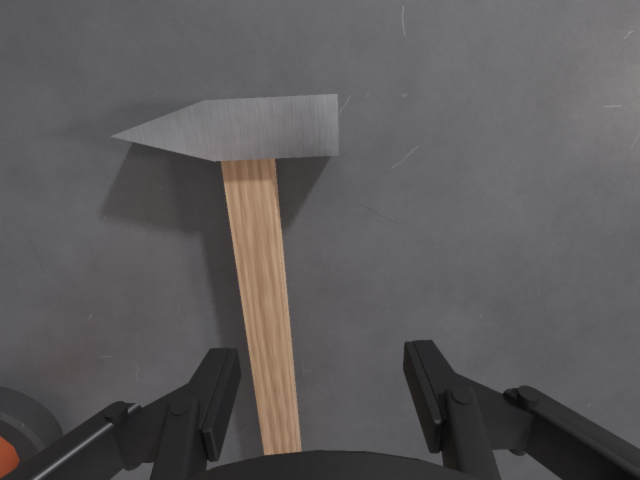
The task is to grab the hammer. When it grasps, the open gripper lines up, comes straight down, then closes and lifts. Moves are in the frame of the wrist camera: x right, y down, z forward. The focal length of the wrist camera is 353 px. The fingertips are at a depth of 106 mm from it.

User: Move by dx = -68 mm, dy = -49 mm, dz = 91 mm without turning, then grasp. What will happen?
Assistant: A finger hits the hammer on the way in.
